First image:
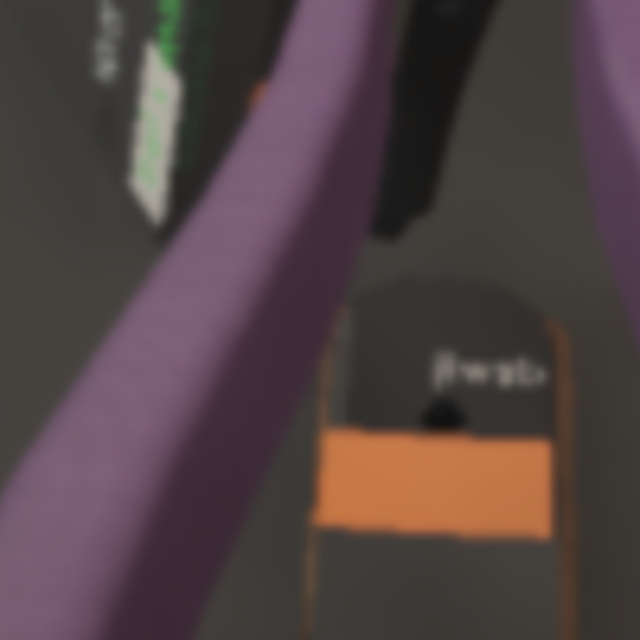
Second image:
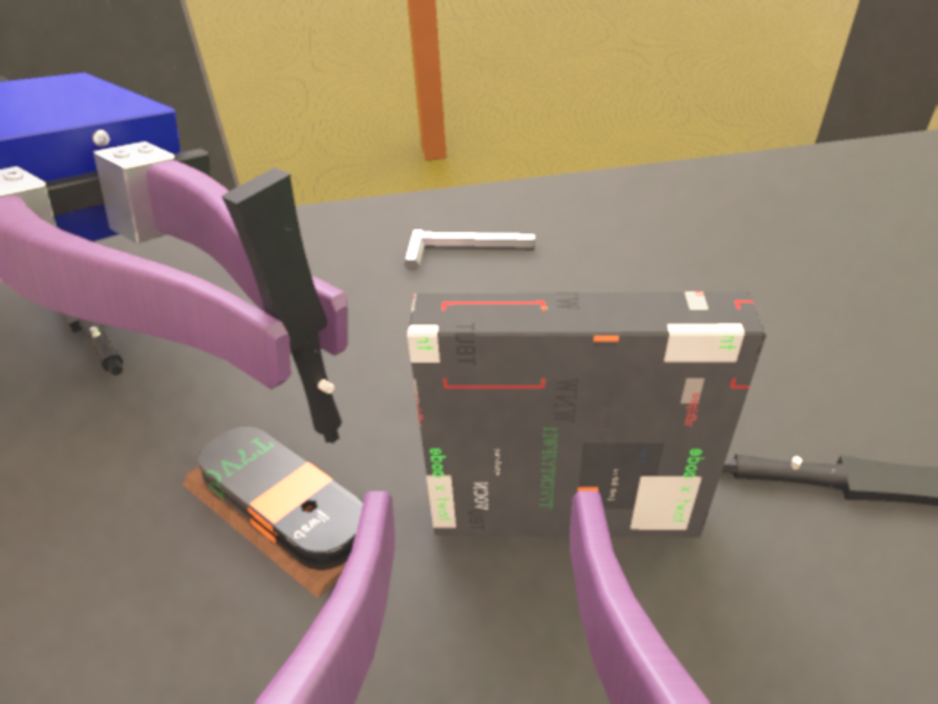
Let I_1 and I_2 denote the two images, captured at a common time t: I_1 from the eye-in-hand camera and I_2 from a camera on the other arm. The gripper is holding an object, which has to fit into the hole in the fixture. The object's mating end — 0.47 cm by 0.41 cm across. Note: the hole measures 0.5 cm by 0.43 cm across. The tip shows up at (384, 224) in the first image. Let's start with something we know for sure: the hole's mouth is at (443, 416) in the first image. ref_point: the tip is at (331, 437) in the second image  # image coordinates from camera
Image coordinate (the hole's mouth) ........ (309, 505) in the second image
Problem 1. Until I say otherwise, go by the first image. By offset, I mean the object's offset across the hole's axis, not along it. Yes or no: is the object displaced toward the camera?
No

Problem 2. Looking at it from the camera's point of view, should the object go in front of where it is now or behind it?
front

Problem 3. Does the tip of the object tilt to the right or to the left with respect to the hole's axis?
left

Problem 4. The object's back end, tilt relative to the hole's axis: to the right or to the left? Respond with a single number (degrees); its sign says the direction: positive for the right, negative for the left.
8

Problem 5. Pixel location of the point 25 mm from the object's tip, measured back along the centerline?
(437, 52)

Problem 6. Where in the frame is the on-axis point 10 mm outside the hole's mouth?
(449, 364)

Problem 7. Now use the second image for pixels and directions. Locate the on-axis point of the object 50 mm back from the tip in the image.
(289, 297)

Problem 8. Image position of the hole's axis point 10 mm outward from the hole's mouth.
(305, 482)

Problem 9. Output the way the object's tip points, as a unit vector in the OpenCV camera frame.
[0.05, 0.73, 0.68]

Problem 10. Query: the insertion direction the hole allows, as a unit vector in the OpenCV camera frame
[-0.05, 0.80, 0.60]

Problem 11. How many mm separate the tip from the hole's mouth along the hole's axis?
26 mm

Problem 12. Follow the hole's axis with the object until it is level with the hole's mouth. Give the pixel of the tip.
(338, 500)

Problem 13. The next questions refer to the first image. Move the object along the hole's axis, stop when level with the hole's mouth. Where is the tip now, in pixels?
(374, 372)

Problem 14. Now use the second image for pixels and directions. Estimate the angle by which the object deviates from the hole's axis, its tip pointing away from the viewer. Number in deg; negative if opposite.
4

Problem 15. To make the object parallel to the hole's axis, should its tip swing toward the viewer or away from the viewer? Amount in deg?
toward, 4 deg

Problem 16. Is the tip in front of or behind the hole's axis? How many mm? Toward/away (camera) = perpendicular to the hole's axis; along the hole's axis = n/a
0 mm
